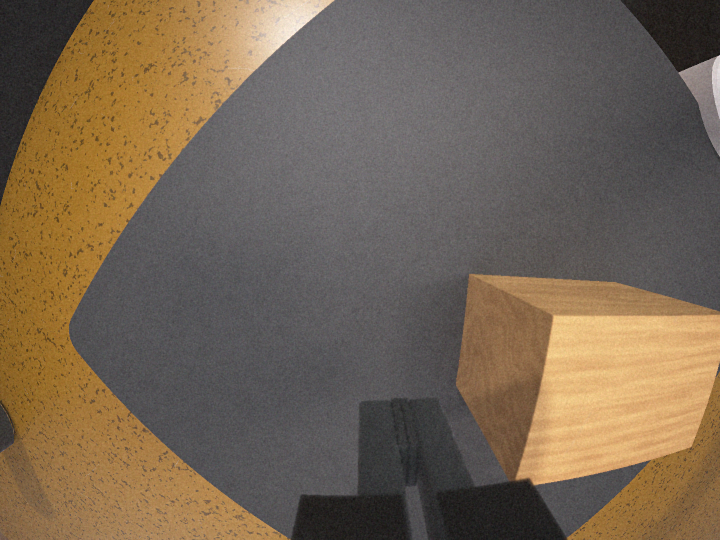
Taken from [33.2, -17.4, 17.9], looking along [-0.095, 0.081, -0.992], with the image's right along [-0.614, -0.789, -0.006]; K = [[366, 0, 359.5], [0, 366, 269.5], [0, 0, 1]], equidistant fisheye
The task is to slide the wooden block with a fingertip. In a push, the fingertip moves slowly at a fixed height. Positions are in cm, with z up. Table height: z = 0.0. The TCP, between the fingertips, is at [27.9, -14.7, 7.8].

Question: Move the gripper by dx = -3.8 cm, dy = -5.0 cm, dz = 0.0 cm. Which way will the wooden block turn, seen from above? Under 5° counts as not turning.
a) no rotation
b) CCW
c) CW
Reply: a

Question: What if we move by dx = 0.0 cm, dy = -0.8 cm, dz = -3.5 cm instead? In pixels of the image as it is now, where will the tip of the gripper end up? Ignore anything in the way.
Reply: [406, 362]

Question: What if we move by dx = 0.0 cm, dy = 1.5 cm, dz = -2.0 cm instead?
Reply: [360, 410]

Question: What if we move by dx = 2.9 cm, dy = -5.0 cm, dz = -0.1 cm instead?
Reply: [476, 242]

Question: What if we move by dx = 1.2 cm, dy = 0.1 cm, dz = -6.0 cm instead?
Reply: [370, 334]

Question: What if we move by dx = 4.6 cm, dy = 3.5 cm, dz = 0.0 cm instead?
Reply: [218, 368]

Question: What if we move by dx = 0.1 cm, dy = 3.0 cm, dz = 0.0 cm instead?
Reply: [322, 459]

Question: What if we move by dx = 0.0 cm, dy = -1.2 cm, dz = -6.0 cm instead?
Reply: [407, 337]
